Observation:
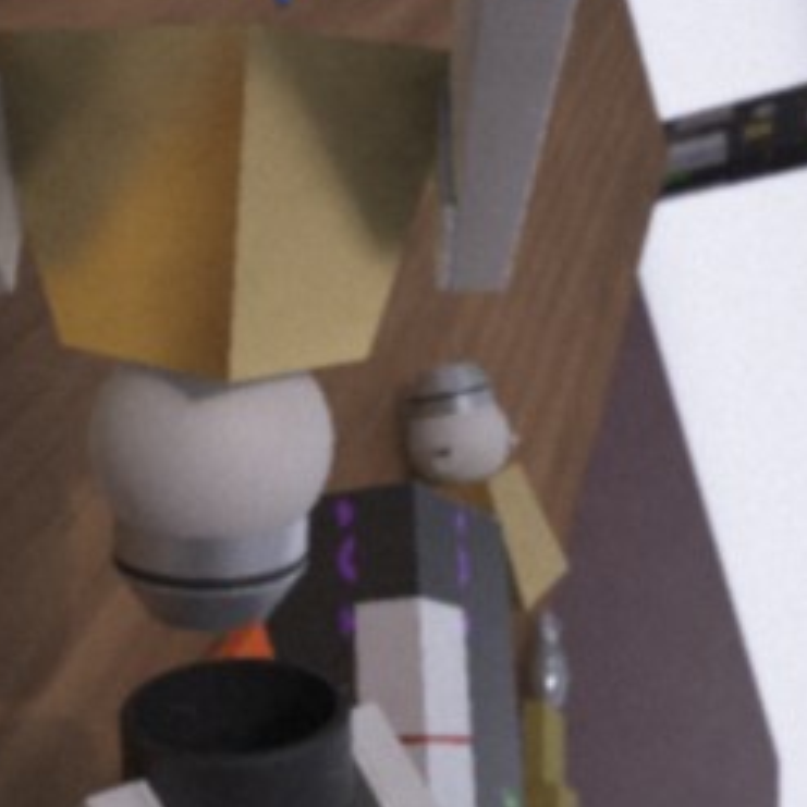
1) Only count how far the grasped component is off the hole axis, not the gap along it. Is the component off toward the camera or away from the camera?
away from the camera

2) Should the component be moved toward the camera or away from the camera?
toward the camera

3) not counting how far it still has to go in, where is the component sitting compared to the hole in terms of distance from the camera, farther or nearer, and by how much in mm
farther, 6.7 mm

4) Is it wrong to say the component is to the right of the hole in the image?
Yes

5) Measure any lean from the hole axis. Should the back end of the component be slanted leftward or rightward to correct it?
It should be slanted leftward.

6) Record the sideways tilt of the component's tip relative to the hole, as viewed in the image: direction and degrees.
Left, 2.8°

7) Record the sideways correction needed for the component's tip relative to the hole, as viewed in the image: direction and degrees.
Right, 2.8°
